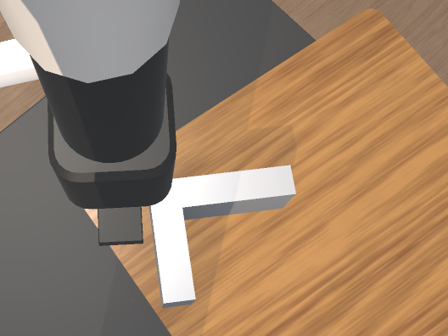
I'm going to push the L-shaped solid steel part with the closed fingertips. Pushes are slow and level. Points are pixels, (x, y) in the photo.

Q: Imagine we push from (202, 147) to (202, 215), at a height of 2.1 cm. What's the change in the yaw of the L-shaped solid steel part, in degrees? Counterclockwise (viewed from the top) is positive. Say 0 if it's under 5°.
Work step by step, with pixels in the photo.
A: In the photo, it goes mostly down.
The center of mass is at (200, 219).
The push's line passes through the center of mass.
Pushing down, through the center of mass, slides it with almost no turn.
Answer: 0
